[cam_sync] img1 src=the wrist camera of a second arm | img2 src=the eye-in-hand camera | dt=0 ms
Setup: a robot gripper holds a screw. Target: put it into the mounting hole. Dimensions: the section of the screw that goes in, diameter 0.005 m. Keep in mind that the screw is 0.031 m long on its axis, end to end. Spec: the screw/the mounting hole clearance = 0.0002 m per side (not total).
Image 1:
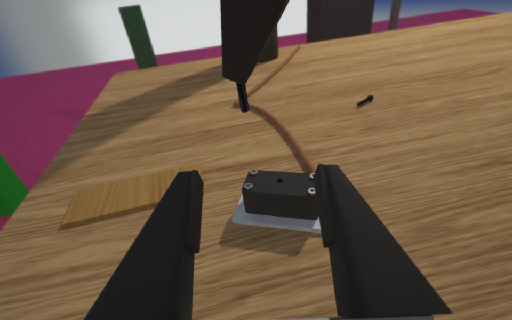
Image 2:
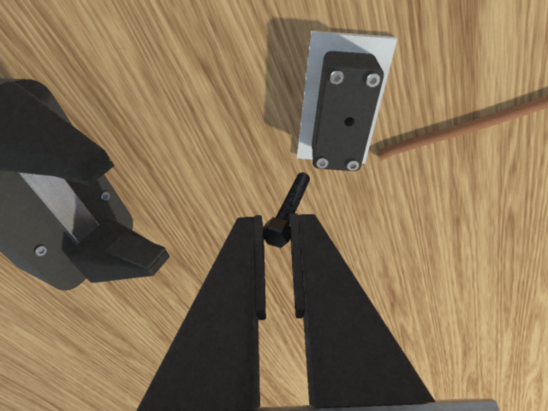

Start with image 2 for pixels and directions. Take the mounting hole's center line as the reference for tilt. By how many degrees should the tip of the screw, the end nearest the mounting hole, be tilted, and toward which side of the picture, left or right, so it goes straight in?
17° to the left
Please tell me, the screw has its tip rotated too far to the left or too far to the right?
Too far to the right.
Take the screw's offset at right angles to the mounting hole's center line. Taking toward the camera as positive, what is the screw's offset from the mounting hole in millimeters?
19.6 mm
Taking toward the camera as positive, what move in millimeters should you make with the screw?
-19.6 mm
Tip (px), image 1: (245, 110)
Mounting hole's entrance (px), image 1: (279, 180)
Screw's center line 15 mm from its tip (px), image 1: (241, 89)
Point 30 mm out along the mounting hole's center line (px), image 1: (278, 149)
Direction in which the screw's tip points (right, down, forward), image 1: [0.09, 0.61, 0.79]
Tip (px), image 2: (303, 177)
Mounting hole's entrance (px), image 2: (349, 121)
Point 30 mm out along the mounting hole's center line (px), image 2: (356, 149)
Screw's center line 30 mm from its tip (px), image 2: (274, 236)
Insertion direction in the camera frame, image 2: [0.06, -0.63, 0.77]
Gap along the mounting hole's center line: 75.4 mm
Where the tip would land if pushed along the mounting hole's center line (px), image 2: (302, 95)
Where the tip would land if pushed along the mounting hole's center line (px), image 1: (257, 202)
